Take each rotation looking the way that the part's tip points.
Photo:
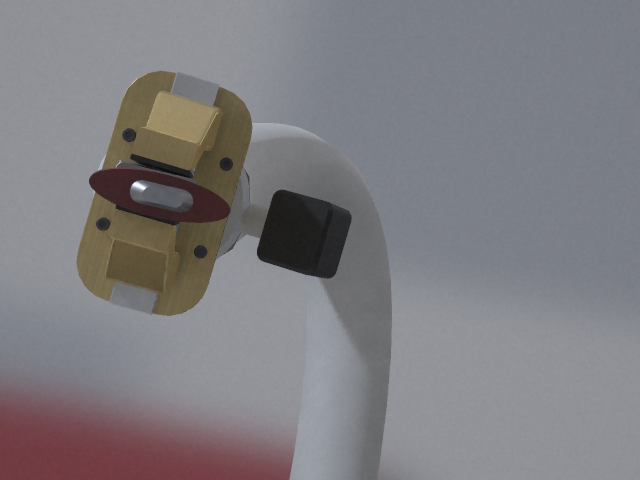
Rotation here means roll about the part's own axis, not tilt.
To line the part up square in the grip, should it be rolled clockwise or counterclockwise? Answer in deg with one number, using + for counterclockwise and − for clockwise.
+3.3
